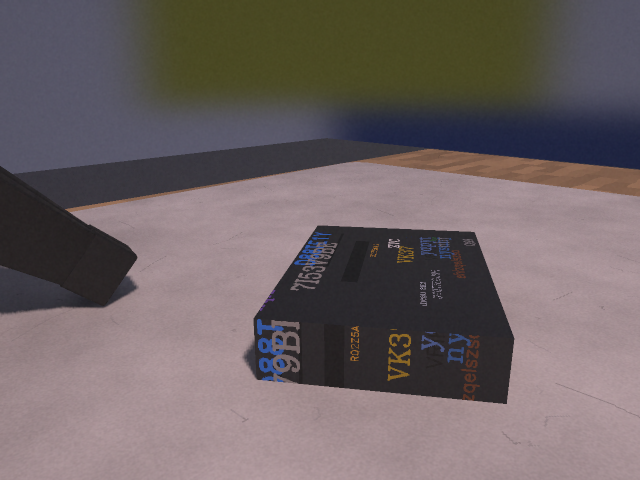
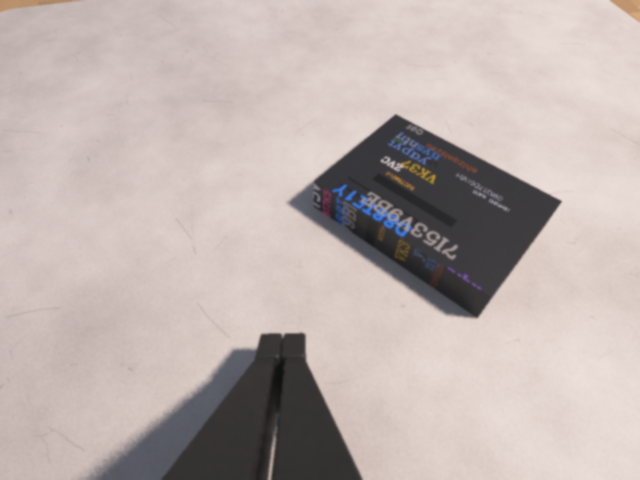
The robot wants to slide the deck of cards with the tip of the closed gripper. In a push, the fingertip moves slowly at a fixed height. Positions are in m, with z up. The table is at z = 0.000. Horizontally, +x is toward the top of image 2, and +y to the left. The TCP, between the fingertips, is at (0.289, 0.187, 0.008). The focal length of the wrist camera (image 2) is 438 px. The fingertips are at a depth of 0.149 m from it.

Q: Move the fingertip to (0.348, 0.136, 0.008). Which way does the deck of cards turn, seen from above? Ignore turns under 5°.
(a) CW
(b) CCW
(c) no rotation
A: c
